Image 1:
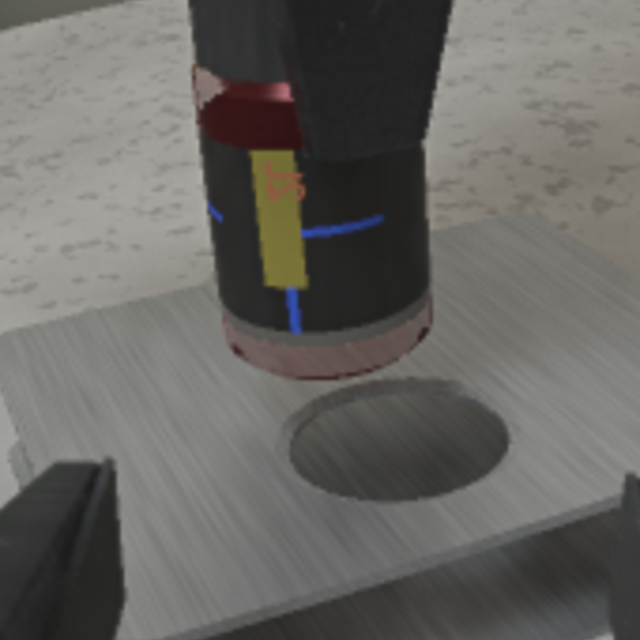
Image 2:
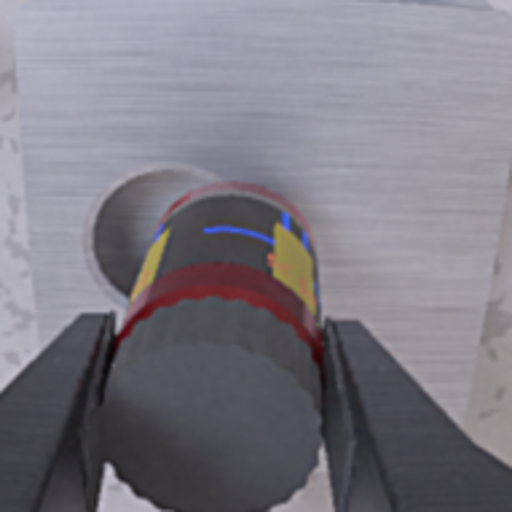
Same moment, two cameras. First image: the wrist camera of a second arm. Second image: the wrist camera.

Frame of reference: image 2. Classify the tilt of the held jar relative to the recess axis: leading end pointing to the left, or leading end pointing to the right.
Right

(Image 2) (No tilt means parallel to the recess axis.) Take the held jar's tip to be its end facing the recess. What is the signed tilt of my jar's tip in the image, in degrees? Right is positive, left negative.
4°

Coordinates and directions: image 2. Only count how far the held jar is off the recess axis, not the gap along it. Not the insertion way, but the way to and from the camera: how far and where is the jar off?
6 mm too close to the camera

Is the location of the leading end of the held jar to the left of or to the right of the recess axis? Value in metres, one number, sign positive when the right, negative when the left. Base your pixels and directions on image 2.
0.013

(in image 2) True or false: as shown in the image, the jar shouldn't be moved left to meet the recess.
False

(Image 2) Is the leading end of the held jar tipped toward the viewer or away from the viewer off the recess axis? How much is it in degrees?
Away, 1 degree
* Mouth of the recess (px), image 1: (398, 435)
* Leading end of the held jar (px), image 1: (329, 332)
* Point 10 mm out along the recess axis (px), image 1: (394, 378)
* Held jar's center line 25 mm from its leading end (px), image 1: (315, 185)
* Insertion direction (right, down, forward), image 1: [0.04, 0.89, 0.45]
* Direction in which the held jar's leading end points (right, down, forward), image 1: [0.04, 0.86, 0.51]
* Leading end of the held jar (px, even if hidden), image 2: (234, 255)
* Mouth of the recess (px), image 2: (169, 246)
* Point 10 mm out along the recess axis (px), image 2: (166, 267)
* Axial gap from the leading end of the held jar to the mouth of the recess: 0.013 m
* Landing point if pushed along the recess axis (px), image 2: (234, 227)
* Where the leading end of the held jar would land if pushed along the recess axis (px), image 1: (336, 405)
